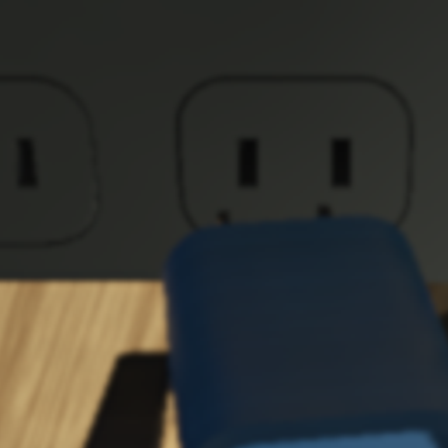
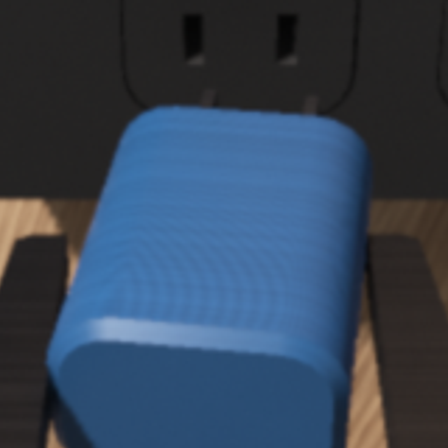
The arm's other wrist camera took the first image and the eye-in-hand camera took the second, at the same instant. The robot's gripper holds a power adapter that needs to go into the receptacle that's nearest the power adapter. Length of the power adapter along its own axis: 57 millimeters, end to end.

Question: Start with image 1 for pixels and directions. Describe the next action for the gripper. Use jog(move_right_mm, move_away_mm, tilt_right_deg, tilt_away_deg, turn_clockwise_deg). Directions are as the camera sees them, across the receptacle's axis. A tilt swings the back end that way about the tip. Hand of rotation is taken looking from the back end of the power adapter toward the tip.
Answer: jog(2.5, 0.4, -8, 1, 0)

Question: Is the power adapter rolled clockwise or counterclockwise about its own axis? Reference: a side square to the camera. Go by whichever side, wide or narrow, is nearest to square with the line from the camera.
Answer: Clockwise

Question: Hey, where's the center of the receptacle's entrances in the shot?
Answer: [294, 163]

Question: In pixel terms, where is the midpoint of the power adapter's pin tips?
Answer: [273, 228]

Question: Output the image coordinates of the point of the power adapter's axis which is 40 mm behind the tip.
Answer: [315, 411]

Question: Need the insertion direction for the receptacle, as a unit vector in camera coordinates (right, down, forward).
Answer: [0.00, -0.59, 0.81]

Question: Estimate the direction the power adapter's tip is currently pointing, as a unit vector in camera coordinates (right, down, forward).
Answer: [-0.13, -0.57, 0.81]

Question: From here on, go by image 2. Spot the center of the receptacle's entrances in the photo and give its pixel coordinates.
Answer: [239, 39]

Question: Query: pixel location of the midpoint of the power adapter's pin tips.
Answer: [261, 113]

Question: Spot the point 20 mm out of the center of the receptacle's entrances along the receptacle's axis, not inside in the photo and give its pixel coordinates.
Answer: [241, 115]

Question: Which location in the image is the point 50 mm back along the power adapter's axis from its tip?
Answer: [205, 371]

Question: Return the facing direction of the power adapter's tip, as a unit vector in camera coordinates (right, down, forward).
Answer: [0.13, -0.61, 0.78]

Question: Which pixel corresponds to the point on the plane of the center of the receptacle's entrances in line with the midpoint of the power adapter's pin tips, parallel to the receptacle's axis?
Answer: [258, 42]

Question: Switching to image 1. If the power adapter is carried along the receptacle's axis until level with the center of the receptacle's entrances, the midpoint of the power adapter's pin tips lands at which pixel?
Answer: [276, 160]

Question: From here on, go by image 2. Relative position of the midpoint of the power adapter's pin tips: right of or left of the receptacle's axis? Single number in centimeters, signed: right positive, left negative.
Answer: 0.24
